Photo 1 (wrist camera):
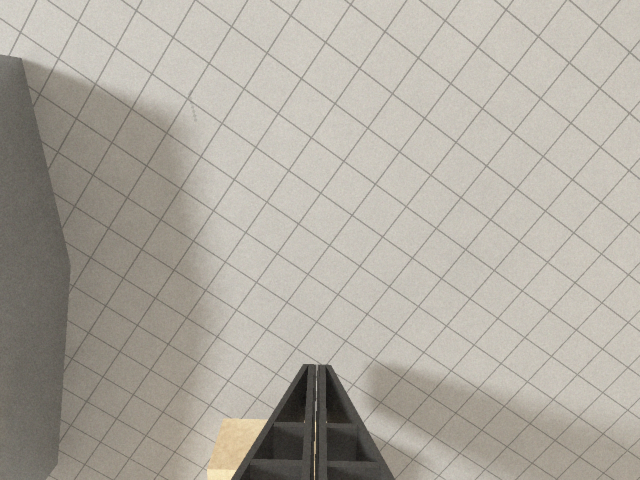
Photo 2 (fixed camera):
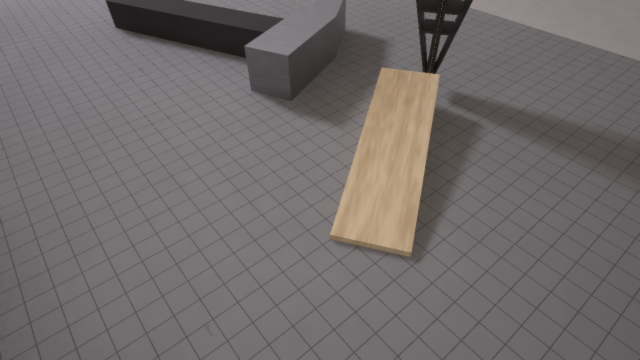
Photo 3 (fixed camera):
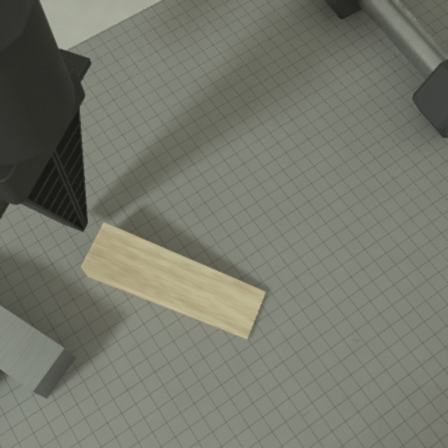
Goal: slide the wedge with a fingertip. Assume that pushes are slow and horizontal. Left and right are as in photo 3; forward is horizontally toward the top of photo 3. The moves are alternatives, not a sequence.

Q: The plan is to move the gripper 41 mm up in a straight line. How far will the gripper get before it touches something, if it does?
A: All the way

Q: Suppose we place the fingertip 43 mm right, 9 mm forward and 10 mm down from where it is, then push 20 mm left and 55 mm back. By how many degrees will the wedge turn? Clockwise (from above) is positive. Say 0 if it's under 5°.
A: -40

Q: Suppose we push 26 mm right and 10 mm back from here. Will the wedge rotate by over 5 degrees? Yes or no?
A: No

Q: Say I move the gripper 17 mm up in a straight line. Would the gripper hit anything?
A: No.

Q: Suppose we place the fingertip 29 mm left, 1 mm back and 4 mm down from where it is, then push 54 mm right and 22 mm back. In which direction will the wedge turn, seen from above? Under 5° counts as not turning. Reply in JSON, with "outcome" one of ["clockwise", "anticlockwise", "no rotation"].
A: {"outcome": "no rotation"}

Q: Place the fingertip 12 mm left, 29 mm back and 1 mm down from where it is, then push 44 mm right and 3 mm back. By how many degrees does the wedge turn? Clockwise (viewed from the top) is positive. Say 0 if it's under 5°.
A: 0

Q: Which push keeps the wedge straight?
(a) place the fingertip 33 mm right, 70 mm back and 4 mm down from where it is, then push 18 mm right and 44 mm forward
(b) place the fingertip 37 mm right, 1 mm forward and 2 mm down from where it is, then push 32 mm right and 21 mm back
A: (b)

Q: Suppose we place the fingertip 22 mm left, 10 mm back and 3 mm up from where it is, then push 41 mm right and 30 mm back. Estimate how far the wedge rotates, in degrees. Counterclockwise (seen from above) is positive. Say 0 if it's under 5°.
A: 9

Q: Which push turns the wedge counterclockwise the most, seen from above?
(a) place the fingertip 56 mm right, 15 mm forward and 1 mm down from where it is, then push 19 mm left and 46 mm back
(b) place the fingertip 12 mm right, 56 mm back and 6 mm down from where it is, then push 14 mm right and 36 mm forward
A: (a)

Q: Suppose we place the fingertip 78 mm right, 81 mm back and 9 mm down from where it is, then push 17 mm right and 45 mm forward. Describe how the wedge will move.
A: It slides, and turns counterclockwise by about 30° (seen from above).
